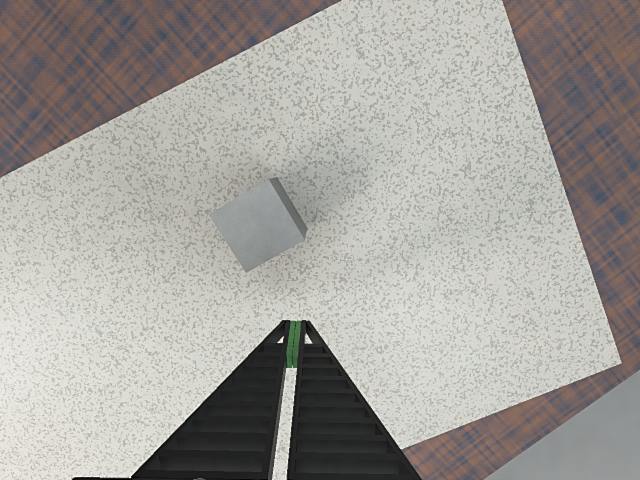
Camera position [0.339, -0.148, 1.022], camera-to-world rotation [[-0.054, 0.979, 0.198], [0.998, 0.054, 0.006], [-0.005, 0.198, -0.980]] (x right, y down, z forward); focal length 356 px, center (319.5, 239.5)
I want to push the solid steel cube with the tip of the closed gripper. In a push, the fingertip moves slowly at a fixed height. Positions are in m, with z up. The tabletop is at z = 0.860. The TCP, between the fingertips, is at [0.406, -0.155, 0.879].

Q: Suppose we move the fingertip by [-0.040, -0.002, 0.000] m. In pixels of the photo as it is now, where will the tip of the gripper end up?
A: [295, 235]

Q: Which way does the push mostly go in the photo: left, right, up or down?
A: up

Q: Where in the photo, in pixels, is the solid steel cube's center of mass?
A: [262, 222]

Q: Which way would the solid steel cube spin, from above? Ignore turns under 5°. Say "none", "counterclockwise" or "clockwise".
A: counterclockwise
